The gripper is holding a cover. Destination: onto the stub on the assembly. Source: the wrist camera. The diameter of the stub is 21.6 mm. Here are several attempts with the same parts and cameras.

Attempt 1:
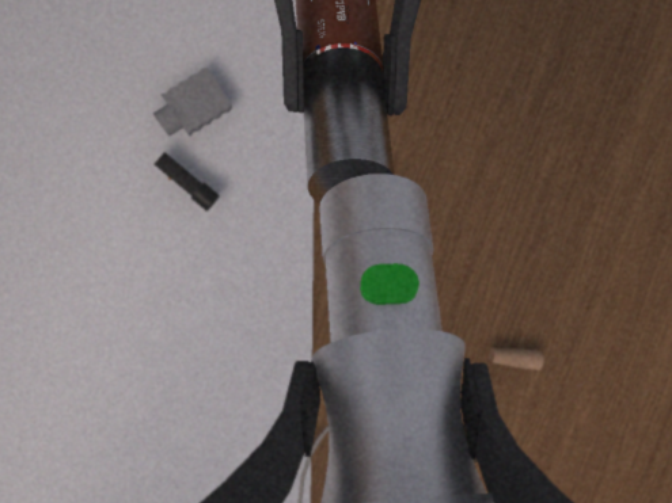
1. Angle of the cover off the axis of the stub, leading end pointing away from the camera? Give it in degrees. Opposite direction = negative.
0.0
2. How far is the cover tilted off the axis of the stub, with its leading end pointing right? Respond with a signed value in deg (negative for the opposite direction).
0.0
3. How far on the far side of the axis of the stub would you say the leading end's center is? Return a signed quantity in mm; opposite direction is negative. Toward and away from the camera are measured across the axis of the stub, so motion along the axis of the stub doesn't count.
2.1
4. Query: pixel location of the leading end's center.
(373, 205)
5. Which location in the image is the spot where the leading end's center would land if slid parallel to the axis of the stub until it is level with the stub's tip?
(371, 189)

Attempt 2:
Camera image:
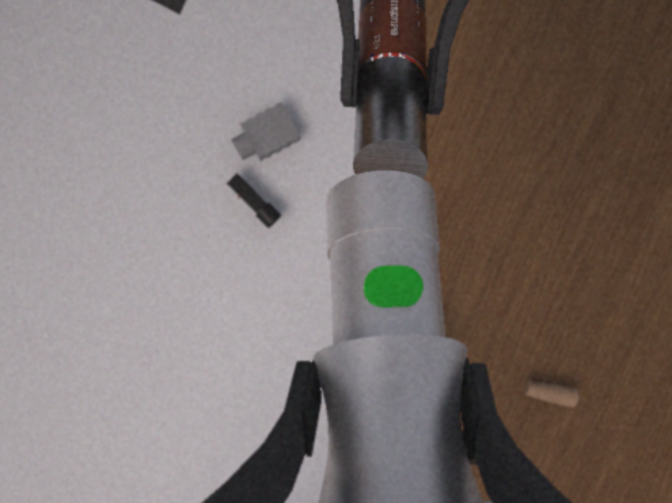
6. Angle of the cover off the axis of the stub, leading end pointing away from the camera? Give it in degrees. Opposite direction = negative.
-9.6
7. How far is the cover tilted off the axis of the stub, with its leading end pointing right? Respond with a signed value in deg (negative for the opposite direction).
-4.3
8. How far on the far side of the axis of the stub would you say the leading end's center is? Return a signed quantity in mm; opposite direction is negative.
-16.7
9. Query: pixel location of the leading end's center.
(380, 199)
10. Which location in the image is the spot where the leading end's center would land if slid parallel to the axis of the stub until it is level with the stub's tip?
(382, 122)

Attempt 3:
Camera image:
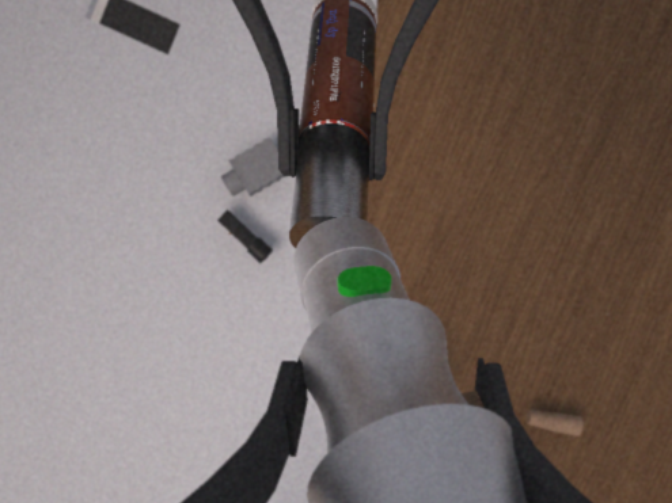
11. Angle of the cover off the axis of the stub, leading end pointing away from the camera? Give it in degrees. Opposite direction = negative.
22.1
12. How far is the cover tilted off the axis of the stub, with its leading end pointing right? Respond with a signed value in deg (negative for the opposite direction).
-12.7
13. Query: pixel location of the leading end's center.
(341, 258)
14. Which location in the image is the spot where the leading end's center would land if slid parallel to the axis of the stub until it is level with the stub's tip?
(342, 241)

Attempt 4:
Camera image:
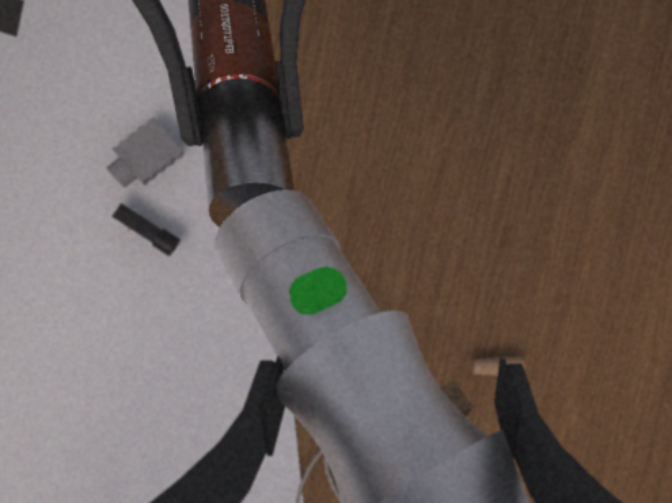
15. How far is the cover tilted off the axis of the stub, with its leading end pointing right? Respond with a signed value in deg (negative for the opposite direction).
-20.0
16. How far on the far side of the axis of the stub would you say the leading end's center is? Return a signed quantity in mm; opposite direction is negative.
-0.5
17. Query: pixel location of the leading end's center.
(265, 228)
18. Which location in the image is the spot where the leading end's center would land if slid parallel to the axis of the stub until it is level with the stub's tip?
(262, 208)

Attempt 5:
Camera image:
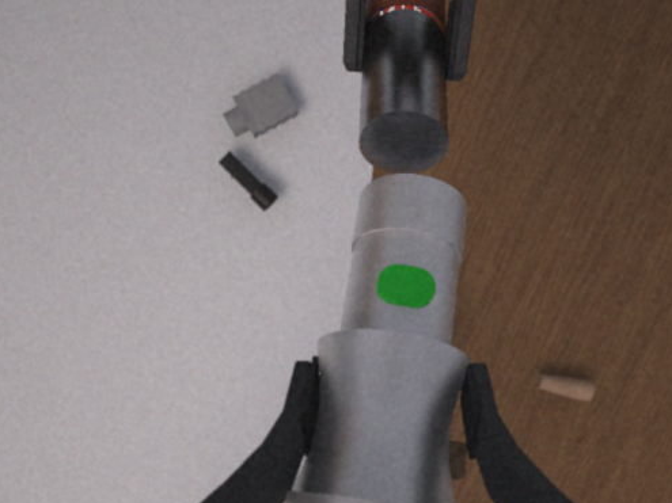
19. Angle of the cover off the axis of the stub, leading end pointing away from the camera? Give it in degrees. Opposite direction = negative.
-4.4
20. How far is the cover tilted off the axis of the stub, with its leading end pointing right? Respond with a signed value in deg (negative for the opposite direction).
6.9
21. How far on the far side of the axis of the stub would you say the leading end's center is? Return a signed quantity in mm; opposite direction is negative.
8.6
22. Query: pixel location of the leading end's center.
(413, 204)
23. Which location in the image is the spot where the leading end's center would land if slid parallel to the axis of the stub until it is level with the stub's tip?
(412, 168)

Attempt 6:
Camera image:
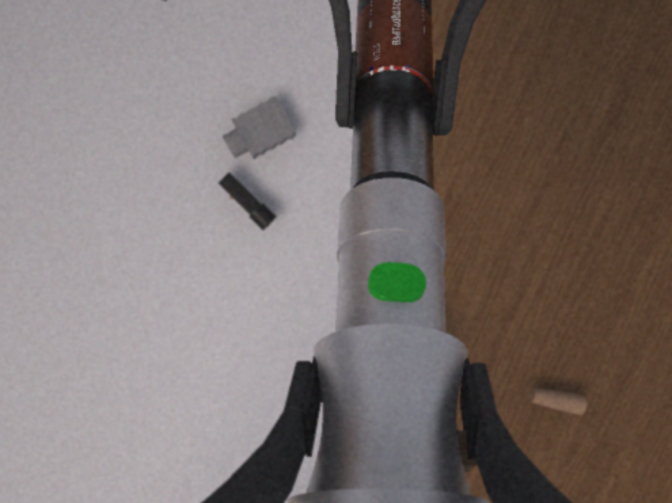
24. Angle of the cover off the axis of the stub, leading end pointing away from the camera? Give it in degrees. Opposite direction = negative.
0.0
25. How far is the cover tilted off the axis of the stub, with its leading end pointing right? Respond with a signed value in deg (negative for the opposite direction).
0.0
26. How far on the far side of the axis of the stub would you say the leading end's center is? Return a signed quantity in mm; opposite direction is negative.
0.0
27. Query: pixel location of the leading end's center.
(391, 211)
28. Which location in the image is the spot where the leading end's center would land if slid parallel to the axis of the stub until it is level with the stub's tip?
(392, 199)

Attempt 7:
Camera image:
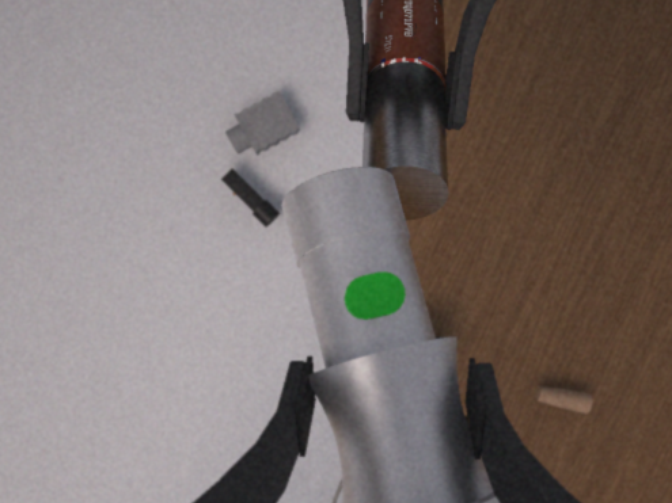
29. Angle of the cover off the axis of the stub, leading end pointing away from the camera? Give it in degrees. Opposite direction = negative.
-16.3
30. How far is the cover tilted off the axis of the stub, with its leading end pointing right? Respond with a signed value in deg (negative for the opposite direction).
-16.2
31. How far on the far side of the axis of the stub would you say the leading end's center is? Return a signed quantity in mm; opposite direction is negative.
-8.1
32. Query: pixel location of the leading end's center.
(338, 193)
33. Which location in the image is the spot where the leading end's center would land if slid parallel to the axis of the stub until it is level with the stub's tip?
(339, 170)

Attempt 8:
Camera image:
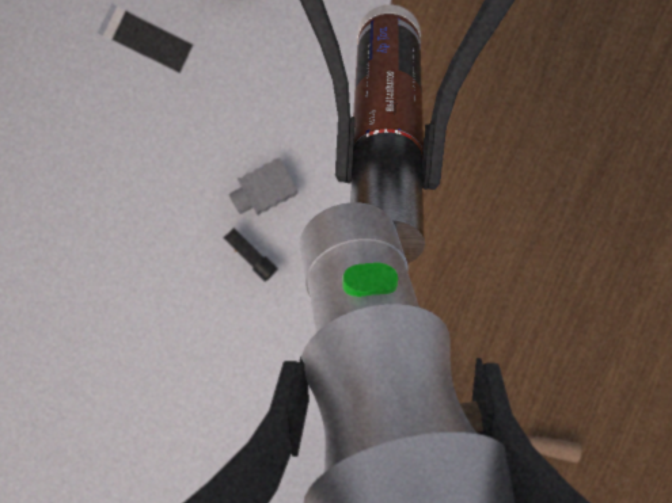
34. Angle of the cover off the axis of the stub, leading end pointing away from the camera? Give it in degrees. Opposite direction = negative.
10.1
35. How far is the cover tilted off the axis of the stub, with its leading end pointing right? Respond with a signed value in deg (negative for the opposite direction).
-11.9
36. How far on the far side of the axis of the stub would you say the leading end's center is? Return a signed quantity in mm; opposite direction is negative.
-5.4
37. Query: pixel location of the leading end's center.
(348, 241)
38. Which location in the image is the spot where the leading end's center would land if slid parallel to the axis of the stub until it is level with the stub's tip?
(349, 231)
